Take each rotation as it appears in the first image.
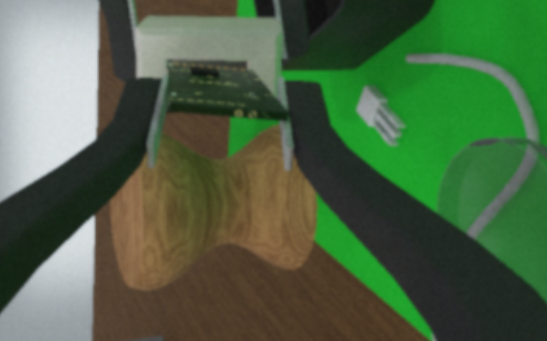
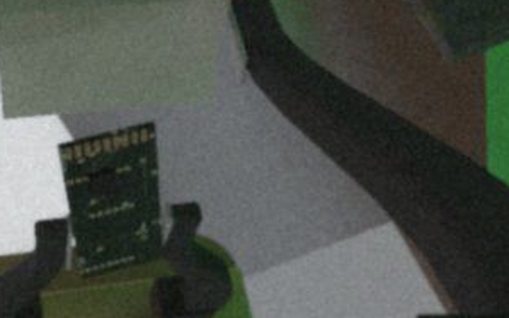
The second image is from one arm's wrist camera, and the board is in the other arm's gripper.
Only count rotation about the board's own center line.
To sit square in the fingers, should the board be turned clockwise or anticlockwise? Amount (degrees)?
Anticlockwise, 5 deg
